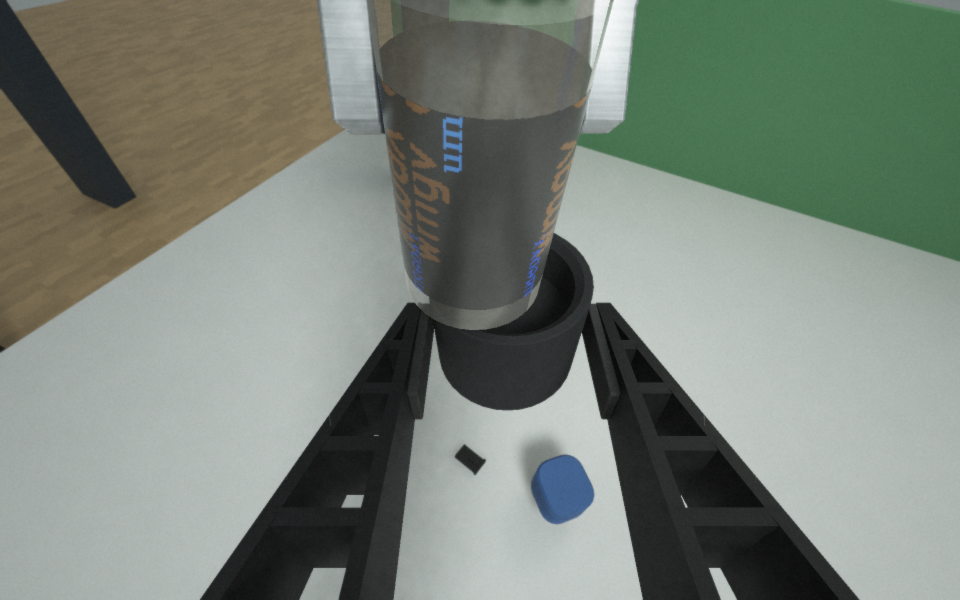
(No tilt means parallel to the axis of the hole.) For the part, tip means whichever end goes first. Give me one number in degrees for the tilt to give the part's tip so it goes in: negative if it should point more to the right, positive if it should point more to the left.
-3.8°
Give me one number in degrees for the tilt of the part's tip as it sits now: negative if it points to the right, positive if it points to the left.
+3.8°
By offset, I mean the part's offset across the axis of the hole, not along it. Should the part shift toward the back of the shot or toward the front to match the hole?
Toward the back
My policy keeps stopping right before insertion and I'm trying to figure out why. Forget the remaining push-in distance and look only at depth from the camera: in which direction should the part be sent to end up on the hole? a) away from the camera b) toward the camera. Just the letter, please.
a
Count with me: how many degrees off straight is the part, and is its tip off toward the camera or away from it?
1.9 degrees, away from the camera.
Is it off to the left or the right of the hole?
left
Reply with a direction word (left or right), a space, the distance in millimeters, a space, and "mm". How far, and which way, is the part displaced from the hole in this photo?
left 9.3 mm
